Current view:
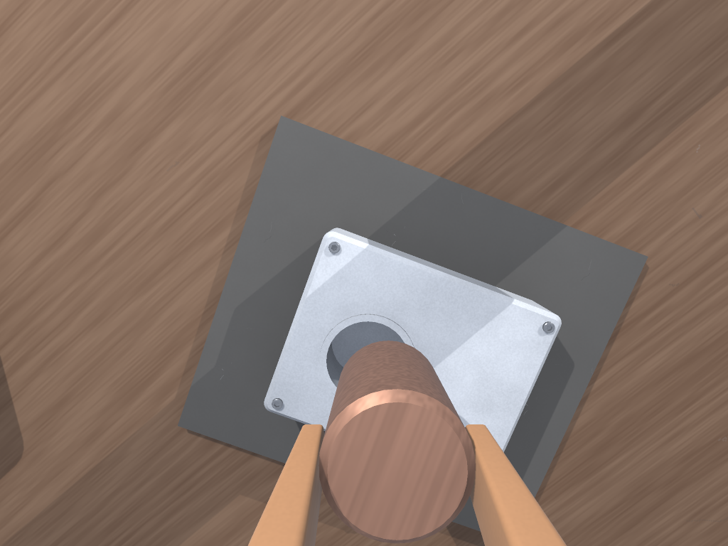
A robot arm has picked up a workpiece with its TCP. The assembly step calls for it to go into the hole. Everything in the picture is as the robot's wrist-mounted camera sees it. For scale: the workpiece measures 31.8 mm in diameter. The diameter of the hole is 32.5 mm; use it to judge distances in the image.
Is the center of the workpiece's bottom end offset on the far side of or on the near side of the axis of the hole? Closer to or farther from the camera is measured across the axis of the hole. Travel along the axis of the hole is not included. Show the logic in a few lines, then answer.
Tip at (388, 388), hole at (367, 361)
Gap along the axis ≈ 32.8 mm
Pushed straight in, it lands at (384, 354)
Its miss has a component of 6.3 px to the near side
Scale that way ≈ 2.45 px/mm
Offset = 6.3 / 2.45 = 2.6 mm
Answer: near side
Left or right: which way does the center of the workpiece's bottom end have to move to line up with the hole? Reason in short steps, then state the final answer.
Tip at (388, 388), hole at (367, 361)
Gap along the axis ≈ 32.8 mm
Pushed straight in, it lands at (384, 354)
Its miss has a component of 17.2 px right
Scale that way ≈ 2.55 px/mm
Offset = 17.2 / 2.55 = 6.7 mm
Answer: left
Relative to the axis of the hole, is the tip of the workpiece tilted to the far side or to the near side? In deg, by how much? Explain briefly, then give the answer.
Tip at (388, 388)
50 mm back along its center line: (396, 461)
If it were straight, that would be at (397, 486)
The difference has a component of 24.4 px to the near side
At about 4.43 px/mm, that's 24.4 / 4.43 = 5.5 mm
Its rear end leans asin(5.5 / 50) = 6° that way, so its tip points to the far side
Answer: 6 deg to the far side
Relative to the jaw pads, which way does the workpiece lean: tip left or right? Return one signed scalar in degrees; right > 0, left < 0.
+1
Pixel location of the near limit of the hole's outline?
(365, 321)
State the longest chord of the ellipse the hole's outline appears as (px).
83
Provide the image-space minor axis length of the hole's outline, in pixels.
79
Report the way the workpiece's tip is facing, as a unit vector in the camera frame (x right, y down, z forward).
[0.02, -0.04, 1.00]
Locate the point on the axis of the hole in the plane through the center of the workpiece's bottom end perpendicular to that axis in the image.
(367, 397)
